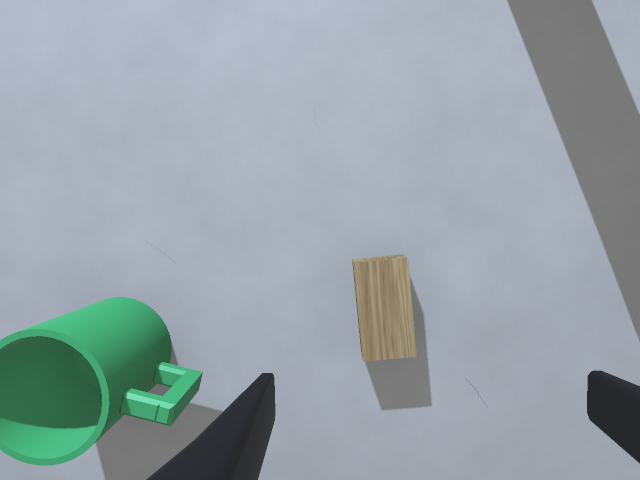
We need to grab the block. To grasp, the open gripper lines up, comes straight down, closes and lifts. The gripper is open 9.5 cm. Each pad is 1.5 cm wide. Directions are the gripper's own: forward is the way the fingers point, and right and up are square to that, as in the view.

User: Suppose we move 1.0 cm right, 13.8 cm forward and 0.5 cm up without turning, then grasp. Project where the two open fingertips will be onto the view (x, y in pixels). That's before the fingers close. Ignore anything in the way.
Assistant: (322, 294) and (475, 292)

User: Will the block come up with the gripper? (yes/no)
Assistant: yes
